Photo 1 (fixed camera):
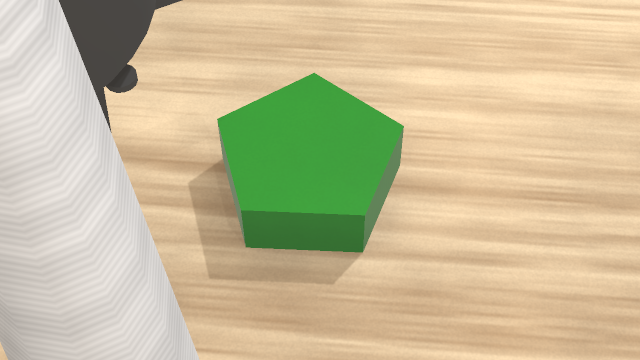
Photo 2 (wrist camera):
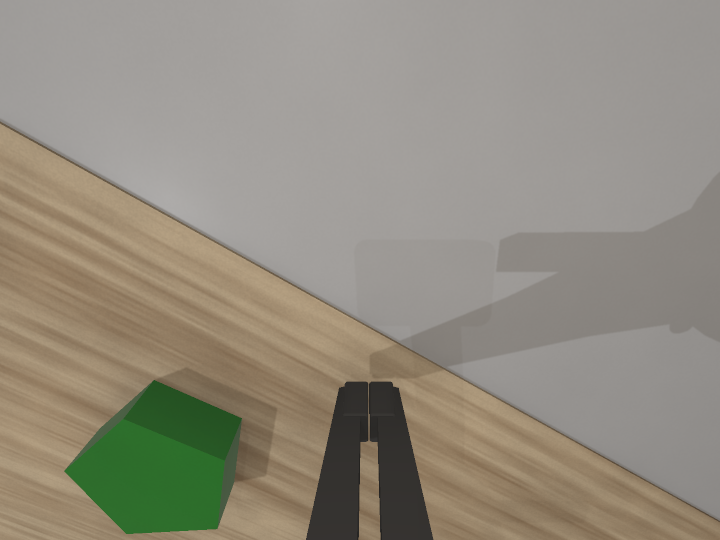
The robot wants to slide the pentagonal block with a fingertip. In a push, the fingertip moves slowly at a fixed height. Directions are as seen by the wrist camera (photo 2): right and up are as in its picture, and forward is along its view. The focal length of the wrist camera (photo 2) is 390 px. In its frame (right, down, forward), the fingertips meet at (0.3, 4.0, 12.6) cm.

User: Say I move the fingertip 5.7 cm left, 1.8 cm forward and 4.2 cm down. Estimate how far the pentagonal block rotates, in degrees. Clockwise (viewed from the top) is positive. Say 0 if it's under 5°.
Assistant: 20

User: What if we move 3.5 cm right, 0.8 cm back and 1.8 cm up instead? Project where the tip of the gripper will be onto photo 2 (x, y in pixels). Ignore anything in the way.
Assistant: (483, 342)

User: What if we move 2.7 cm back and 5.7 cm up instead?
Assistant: (371, 204)

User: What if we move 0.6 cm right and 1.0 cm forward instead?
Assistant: (386, 384)

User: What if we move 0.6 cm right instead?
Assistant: (388, 394)
